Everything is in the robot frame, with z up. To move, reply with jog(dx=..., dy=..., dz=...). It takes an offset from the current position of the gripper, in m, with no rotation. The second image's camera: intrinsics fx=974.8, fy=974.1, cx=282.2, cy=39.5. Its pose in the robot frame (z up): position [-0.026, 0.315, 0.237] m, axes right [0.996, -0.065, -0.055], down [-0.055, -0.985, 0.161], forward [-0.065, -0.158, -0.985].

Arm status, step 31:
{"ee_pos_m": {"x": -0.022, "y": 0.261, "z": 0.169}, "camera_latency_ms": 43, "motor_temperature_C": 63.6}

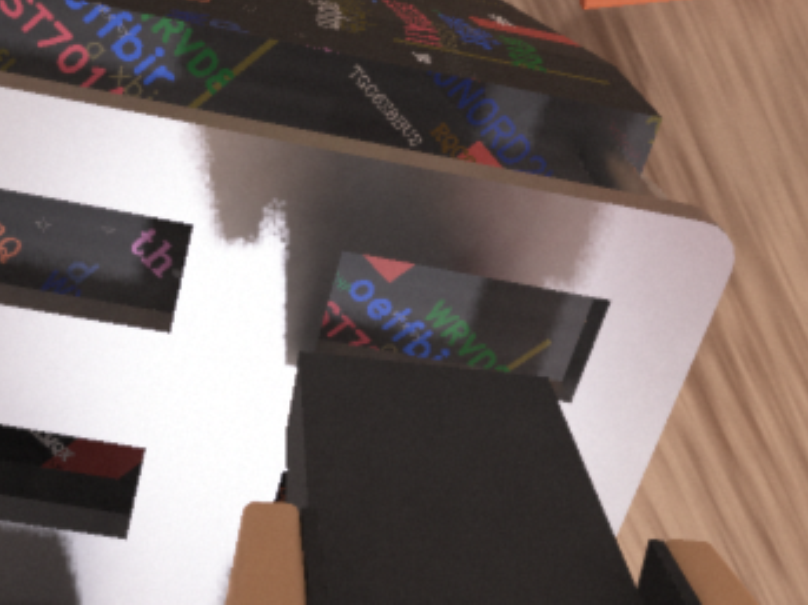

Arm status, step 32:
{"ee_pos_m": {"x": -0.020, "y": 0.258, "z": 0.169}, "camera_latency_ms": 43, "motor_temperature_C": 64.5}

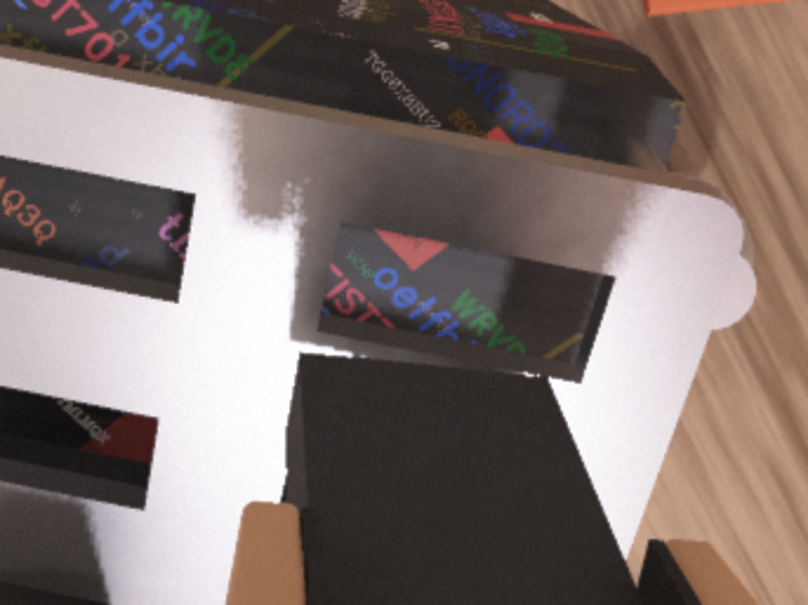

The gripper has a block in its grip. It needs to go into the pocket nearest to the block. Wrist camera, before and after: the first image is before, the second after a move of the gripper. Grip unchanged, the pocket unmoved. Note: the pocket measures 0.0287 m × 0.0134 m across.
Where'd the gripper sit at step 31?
{"x": -0.022, "y": 0.261, "z": 0.169}
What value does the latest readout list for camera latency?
43 ms
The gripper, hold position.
jog(dx=0.000, dy=0.000, dz=0.000)
